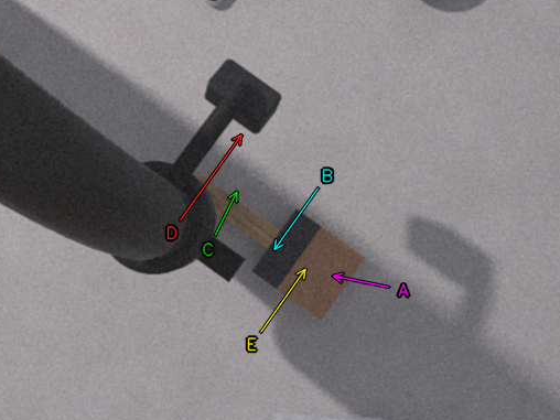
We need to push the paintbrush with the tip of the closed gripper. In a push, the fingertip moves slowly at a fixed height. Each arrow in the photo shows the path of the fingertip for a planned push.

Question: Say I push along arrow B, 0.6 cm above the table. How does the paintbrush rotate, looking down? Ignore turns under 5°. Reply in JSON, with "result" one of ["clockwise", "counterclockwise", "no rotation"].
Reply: {"result": "no rotation"}
